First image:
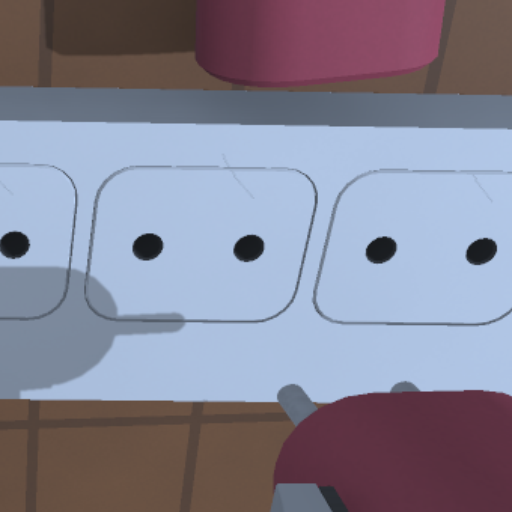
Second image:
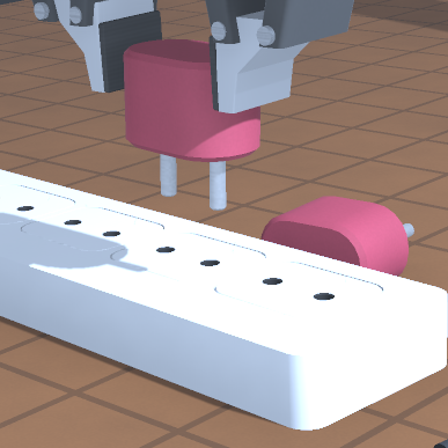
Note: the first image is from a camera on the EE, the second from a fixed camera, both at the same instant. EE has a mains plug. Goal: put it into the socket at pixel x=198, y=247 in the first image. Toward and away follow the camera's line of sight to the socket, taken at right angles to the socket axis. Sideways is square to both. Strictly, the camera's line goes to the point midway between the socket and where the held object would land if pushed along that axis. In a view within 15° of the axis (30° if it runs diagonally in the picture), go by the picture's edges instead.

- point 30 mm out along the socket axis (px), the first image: [264, 343]
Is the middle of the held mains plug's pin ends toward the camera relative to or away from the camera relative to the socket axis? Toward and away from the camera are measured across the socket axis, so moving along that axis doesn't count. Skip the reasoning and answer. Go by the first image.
away
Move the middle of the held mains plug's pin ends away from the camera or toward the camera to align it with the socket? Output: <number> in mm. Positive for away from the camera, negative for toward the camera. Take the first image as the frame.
-22.6
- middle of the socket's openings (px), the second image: [187, 256]
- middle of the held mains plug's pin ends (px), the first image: [344, 391]
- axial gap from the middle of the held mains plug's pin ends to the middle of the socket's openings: 23.5 mm
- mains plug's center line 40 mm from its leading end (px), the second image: [191, 55]
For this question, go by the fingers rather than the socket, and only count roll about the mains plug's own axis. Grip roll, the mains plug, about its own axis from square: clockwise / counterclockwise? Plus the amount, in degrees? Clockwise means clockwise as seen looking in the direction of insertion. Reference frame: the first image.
counterclockwise, 0.1°
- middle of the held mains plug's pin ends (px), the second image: [192, 201]
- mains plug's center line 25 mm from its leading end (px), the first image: [441, 505]
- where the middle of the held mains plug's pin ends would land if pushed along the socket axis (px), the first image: [283, 312]
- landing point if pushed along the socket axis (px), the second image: [197, 282]
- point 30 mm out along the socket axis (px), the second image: [182, 157]
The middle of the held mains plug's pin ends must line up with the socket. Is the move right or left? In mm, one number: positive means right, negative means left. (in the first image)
-5.6
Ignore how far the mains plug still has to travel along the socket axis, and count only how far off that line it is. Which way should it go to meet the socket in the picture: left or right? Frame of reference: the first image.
Left
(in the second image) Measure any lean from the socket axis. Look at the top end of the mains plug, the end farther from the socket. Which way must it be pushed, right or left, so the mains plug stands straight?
Left
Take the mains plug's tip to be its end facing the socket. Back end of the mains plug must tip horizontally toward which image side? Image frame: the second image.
Left
